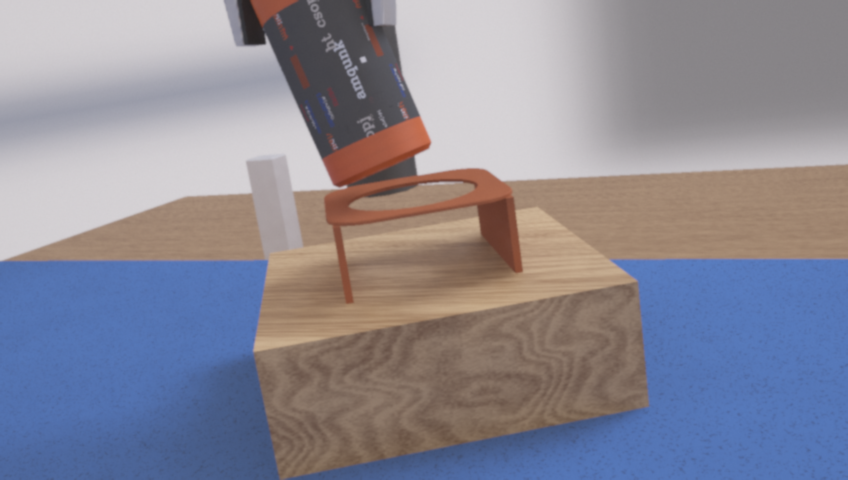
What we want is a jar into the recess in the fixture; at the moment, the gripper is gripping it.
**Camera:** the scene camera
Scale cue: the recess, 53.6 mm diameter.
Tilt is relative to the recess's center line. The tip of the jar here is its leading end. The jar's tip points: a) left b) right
b
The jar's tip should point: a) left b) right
a
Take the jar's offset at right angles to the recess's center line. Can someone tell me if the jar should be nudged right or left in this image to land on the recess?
It should be nudged right.
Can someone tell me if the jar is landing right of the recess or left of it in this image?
It's landing left of it.
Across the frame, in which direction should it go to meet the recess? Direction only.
right
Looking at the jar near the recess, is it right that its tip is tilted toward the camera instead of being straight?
Yes
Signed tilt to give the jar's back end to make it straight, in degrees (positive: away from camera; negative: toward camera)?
-10°
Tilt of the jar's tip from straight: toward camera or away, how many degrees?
Toward, 10°
